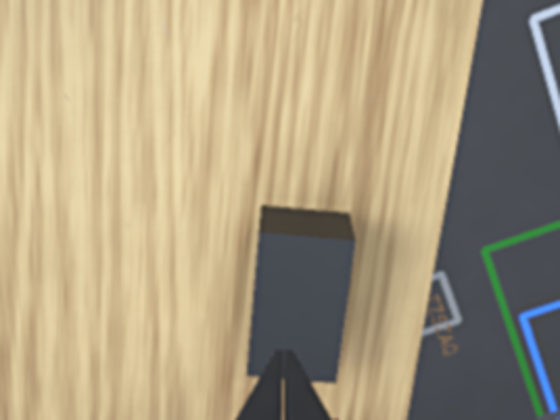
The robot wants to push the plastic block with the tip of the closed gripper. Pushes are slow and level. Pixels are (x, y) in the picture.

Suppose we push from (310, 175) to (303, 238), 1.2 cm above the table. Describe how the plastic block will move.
It slides along with almost no turn.
